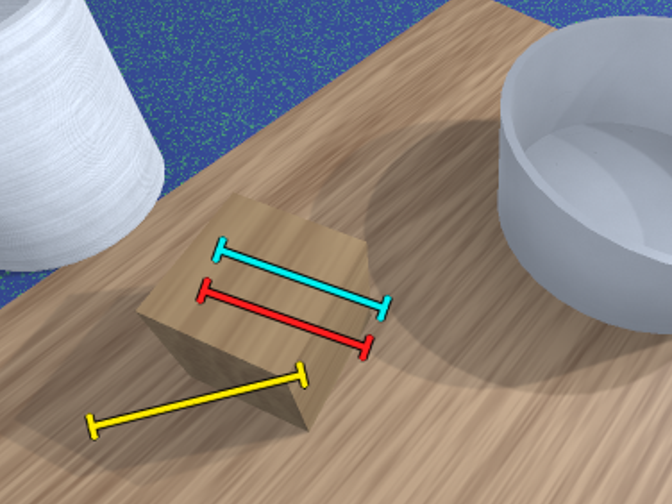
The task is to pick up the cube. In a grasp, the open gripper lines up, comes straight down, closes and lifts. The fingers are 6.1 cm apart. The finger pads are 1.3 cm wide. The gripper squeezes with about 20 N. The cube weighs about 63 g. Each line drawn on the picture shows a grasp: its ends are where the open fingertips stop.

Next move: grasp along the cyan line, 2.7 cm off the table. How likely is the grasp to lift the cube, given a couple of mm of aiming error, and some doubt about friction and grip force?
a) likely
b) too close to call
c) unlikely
a
